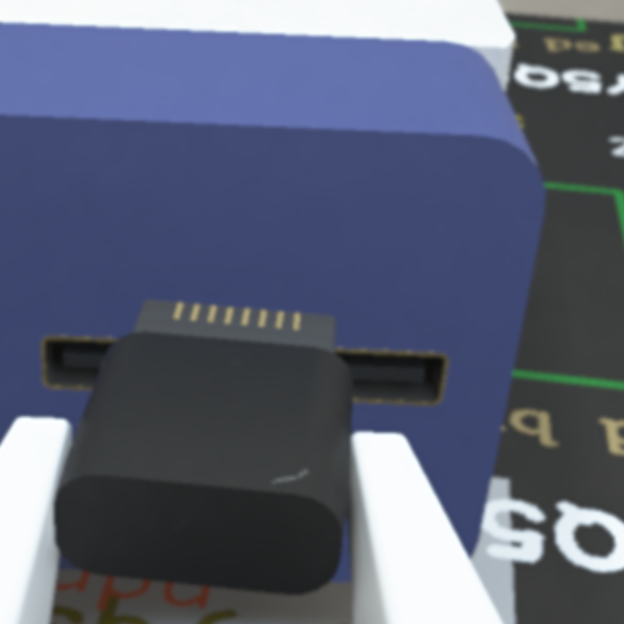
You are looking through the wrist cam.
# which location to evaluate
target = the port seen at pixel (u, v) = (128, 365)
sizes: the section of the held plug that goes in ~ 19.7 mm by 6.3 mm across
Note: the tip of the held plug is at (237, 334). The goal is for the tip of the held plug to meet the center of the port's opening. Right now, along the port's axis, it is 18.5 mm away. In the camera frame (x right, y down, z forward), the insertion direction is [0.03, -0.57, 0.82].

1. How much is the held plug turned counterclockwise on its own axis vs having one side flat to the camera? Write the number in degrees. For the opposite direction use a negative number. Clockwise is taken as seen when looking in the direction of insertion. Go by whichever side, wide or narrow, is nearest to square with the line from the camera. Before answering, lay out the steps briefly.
Across its tip, its midline runs from (142, 325) to (334, 342)
Square to the camera, that would run from (143, 314) to (332, 354)
So it's rolled about 7° counterclockwise
So: 7
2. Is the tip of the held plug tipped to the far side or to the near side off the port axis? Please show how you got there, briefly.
If it were straight, the held plug would be seen about 30° from end-on
It's seen about 27° from end-on
Its rear end leans 30 - 27 = 3° to the near side, so its tip points to the far side
So: far side
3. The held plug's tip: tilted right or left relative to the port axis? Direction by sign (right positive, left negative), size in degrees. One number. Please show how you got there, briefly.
Tip at (237, 334)
30 mm back along its center line: (203, 497)
If it were straight, that would be at (236, 515)
The difference has a component of 34.6 px left
At about 12.0 px/mm, that's 34.6 / 12.0 = 2.9 mm
Its rear end leans asin(2.9 / 30) = 6° that way, so its tip points right
So: 6
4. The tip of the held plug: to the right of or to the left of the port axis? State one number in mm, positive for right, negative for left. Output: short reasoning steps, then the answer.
Tip at (237, 334), port at (128, 365)
Gap along the axis ≈ 18.5 mm
Pushed straight in, it lands at (238, 251)
Its miss has a component of 100.7 px right
Scale that way ≈ 8.59 px/mm
Offset = 100.7 / 8.59 = 11.7 mm
So: 11.7
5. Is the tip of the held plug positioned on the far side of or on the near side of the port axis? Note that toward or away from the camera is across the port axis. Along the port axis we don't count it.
near side
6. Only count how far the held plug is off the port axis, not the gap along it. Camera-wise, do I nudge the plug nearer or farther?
farther
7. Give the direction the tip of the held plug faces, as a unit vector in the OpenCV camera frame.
[0.12, -0.52, 0.85]
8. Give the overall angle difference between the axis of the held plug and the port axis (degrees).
6°
